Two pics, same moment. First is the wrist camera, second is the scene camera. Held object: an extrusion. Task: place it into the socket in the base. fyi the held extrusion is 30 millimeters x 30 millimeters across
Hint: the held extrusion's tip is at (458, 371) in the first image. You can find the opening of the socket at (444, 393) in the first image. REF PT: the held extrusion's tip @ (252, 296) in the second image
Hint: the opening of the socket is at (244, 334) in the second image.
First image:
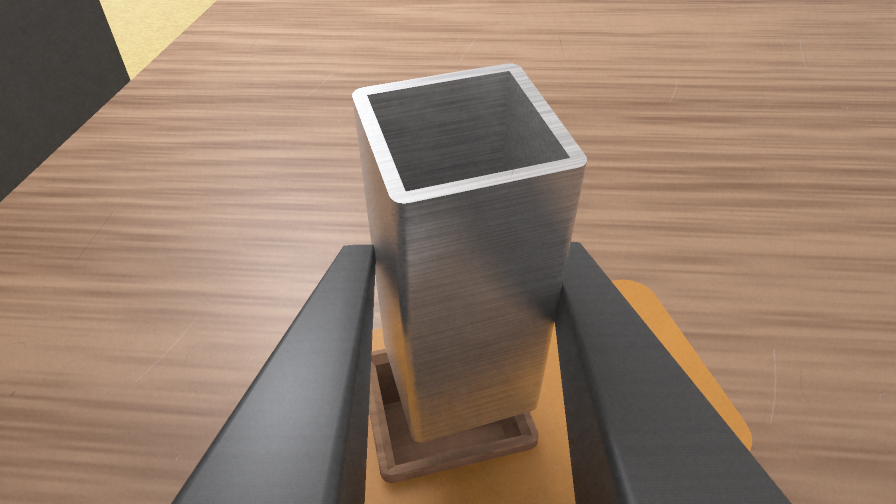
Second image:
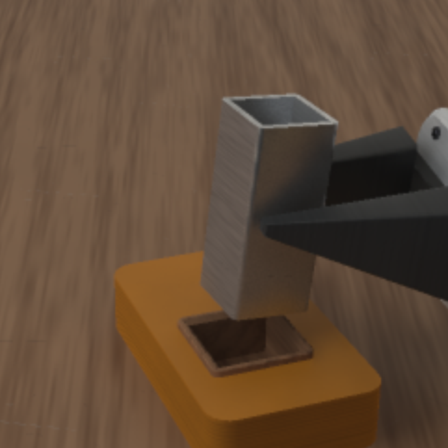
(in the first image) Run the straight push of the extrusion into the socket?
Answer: Not yet. Swing the extrusion's upper end 6° away from the viewer, pivoting on its lower end. Turn it 3° clockwise, as seen from its upper end. Move the extrusion 3.8 mm to the left and 3.6 mm away from the viewer. Then guide it straight in.
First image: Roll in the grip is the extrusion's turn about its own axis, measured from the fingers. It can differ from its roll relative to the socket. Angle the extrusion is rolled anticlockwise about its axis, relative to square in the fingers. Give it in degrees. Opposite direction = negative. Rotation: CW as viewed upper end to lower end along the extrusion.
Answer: 16
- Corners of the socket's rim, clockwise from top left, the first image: (374, 360), (485, 337), (521, 430), (394, 461)
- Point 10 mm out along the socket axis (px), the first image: (442, 368)
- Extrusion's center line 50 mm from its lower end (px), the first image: (461, 219)
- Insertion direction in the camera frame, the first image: [0.04, 0.76, 0.65]
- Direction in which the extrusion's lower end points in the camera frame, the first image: [0.00, 0.68, 0.73]
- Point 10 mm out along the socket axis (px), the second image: (244, 310)
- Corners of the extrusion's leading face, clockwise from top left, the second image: (197, 282), (270, 274), (309, 311), (233, 320)
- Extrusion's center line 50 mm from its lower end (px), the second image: (271, 167)
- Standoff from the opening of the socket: 13.2 mm
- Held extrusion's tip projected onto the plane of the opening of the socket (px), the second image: (251, 328)
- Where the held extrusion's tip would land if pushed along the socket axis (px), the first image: (459, 404)
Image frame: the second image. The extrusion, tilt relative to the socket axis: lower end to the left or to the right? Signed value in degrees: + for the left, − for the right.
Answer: 6
